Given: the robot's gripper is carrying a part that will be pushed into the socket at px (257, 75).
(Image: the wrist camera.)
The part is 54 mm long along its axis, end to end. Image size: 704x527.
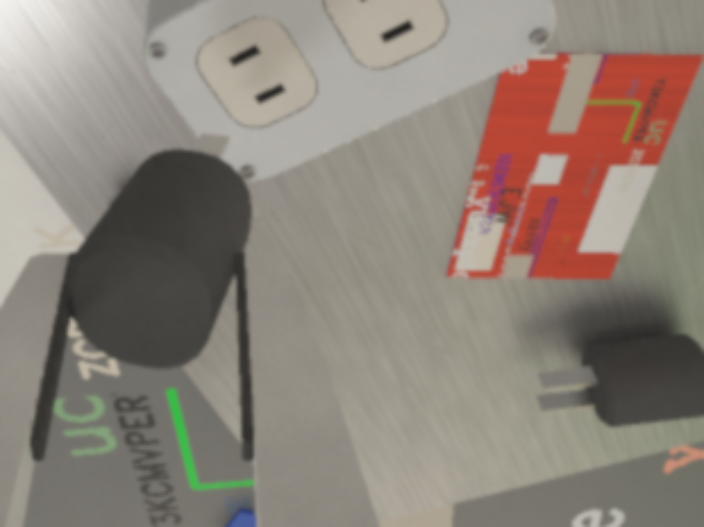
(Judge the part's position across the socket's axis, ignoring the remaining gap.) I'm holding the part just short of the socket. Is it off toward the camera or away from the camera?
It's off away from the camera.
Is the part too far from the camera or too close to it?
Too far from the camera, by 7 mm.
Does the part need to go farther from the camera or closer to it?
Closer to the camera, by 7 mm.
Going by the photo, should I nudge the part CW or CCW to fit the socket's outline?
Nudge it 30° CCW.
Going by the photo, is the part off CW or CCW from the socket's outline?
It's off 30° CW.
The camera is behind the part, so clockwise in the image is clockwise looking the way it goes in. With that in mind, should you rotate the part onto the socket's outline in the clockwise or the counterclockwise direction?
Rotate it in the counterclockwise direction.
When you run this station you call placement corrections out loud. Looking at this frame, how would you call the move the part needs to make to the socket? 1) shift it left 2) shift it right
2
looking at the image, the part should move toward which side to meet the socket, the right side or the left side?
the right side
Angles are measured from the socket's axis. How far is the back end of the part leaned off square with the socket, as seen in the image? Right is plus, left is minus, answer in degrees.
-14°
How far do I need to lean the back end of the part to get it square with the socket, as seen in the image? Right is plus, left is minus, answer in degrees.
14°
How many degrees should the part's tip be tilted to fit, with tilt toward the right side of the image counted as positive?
-14°
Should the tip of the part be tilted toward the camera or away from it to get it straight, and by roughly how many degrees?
Toward the camera, 13°
